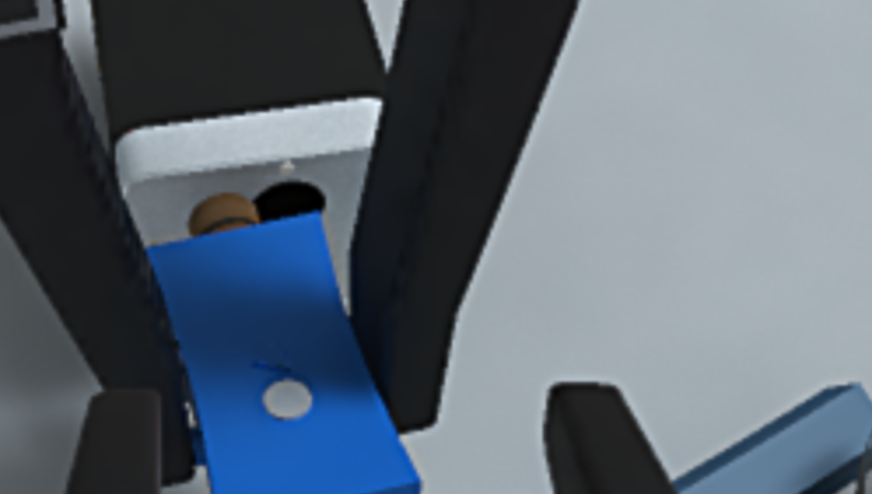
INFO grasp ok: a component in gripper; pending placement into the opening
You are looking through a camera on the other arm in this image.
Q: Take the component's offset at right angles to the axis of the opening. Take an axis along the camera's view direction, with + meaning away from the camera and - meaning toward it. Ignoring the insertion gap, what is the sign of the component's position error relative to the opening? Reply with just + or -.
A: -
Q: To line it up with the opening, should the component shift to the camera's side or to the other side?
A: the other side
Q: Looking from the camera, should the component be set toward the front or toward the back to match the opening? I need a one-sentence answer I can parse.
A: It should be set toward the back.
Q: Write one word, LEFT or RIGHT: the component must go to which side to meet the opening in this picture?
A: RIGHT
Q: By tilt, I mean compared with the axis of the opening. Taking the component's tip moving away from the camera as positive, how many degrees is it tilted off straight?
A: 2°
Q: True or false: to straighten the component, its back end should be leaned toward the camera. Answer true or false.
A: false
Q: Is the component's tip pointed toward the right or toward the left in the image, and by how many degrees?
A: Toward the left, 5°
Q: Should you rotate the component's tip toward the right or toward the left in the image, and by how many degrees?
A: Toward the right, 5°
